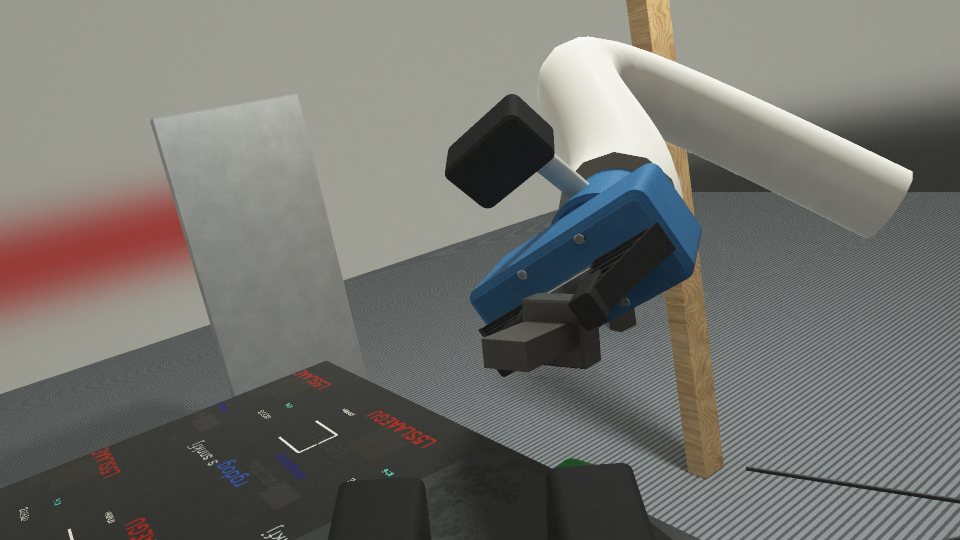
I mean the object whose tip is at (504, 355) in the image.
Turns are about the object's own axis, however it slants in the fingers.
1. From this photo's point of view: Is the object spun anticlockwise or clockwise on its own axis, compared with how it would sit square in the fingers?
clockwise
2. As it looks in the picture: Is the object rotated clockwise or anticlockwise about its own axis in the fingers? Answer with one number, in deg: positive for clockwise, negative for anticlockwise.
28
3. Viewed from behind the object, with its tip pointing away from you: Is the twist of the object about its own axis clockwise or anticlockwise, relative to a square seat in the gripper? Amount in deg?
28 deg anticlockwise
